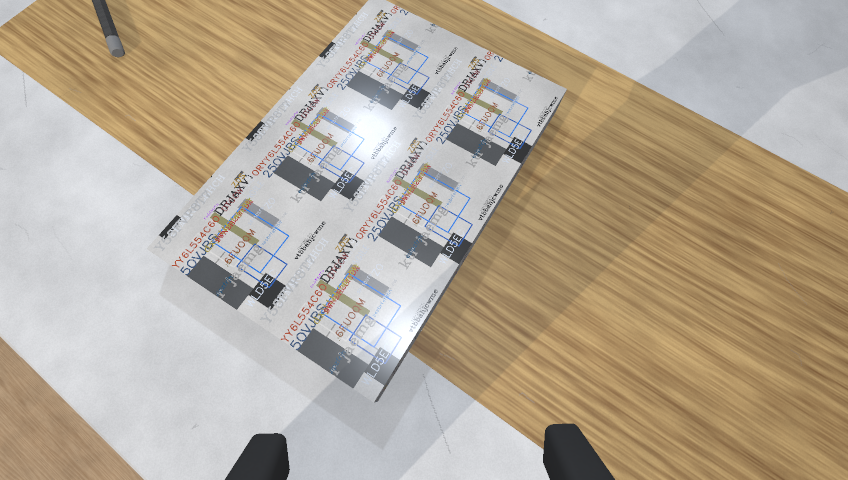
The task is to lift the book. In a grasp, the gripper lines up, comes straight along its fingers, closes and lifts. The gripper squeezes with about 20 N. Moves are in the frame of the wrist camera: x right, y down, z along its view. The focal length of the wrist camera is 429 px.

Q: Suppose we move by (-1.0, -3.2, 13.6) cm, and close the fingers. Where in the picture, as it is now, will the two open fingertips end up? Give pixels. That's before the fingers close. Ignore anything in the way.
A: (347, 275) and (459, 273)

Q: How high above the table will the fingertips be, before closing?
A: 1.2 cm

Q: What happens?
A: A finger hits the book on the way in.

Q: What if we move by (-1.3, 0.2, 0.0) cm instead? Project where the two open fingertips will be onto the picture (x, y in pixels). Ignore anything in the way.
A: (234, 462) and (491, 453)

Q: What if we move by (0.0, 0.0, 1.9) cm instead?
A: (309, 421) and (525, 414)

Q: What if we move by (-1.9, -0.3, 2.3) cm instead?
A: (248, 405) and (460, 398)
